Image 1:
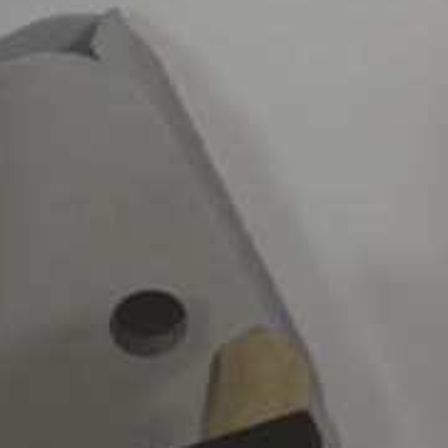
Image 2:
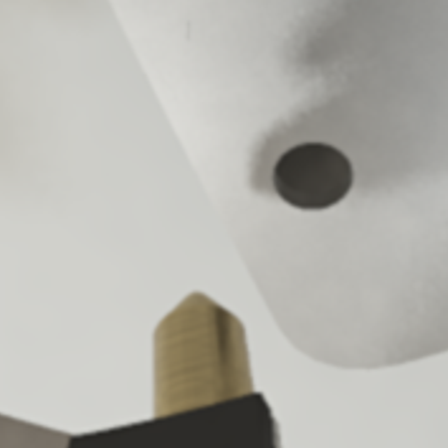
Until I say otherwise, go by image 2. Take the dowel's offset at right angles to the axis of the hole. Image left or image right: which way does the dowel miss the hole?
Image left
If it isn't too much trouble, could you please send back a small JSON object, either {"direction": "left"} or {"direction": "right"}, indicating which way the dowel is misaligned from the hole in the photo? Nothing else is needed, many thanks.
{"direction": "left"}
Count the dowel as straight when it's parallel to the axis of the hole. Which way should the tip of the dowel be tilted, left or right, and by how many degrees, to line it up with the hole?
Right, 11 degrees
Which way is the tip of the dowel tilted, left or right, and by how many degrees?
Left, 11 degrees
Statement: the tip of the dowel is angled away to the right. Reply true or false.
false
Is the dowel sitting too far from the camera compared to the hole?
Yes
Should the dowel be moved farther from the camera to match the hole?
No
